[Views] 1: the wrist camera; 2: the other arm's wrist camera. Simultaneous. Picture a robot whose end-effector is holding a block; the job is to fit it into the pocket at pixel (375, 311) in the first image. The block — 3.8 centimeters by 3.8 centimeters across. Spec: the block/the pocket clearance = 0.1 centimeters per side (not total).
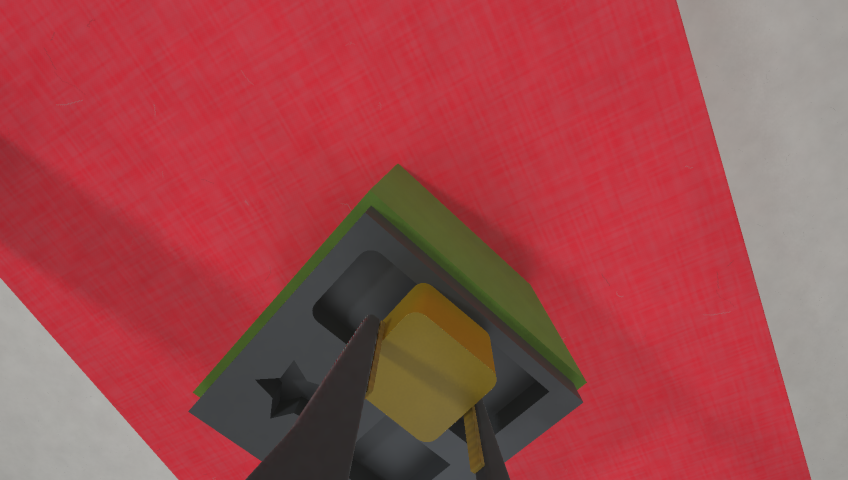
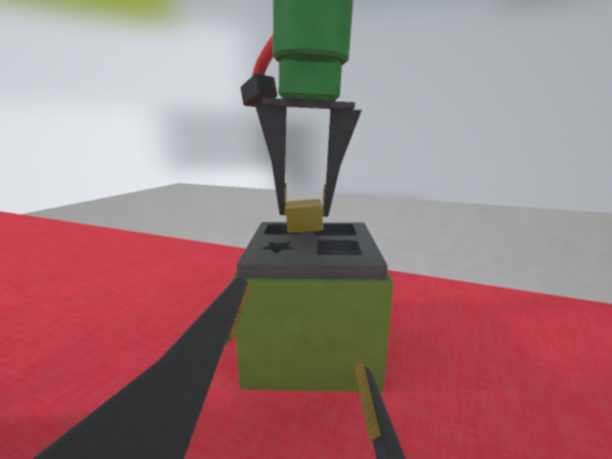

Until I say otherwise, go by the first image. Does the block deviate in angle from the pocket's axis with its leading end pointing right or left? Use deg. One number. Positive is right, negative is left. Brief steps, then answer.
Leading end at (427, 340)
20 mm back along its center line: (423, 369)
If it were straight, that would be at (426, 372)
The difference has a component of 3.5 px left
At about 2.85 px/mm, that's 3.5 / 2.85 = 1.2 mm
Its tail end leans asin(1.2 / 20) = 3° that way, so its leading end points right
=> +3
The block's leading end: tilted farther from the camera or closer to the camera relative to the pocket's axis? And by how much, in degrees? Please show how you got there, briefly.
Leading end at (427, 340)
20 mm back along its center line: (423, 369)
If it were straight, that would be at (426, 372)
The difference has a component of 1.7 px closer to the camera
At about 2.43 px/mm, that's 1.7 / 2.43 = 0.7 mm
Its tail end leans asin(0.7 / 20) = 2° that way, so its leading end points farther from the camera
=> 2 degrees farther
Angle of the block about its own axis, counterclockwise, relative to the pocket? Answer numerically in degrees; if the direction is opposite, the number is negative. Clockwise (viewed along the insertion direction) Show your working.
Across its leading end, its midline runs from (391, 311) to (463, 369)
Matched to the pocket, that would run from (392, 309) to (461, 370)
So it's rolled about 2° counterclockwise
=> +2
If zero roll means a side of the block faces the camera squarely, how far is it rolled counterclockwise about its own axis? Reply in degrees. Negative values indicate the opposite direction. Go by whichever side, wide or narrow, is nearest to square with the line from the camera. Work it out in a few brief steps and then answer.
Across its leading end, its midline runs from (391, 311) to (463, 369)
Square to the camera, that would run from (381, 332) to (474, 348)
So it's rolled about 33° clockwise
=> -33
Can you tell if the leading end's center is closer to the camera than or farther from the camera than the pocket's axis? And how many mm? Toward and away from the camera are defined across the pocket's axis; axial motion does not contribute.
8.1 mm farther
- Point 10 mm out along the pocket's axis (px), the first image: (371, 324)
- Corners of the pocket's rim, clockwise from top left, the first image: (369, 243), (446, 309), (381, 371), (306, 313)
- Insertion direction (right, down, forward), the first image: [0.04, -0.29, 0.95]
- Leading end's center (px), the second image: (305, 226)
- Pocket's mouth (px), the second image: (283, 229)
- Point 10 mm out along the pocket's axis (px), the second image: (283, 220)
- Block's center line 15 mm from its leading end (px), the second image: (304, 213)
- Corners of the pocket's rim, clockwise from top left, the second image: (268, 223), (302, 224), (301, 234), (262, 234)
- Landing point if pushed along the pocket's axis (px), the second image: (305, 227)
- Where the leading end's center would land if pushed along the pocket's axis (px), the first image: (427, 338)
